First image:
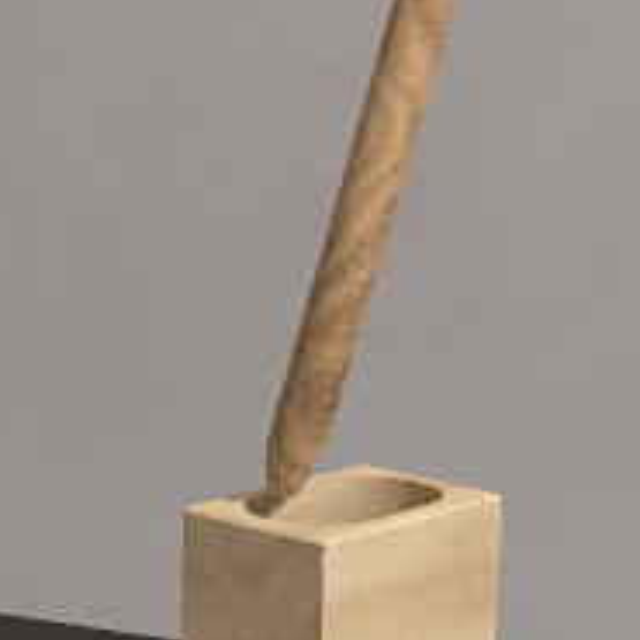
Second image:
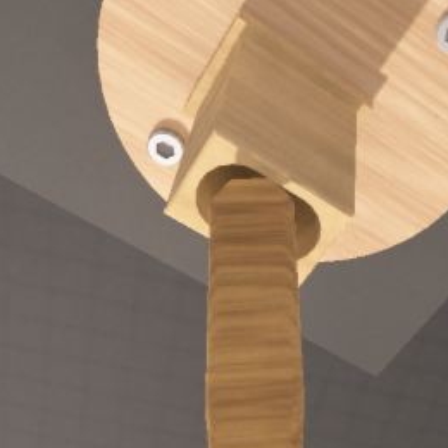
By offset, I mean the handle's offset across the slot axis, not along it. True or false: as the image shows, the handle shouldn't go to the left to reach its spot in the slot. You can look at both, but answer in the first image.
True
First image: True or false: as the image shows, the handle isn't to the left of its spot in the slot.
False
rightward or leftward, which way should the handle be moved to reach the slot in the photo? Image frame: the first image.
rightward
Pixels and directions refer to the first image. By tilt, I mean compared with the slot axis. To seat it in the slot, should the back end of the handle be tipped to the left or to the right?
left
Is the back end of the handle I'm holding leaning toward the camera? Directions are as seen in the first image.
No.
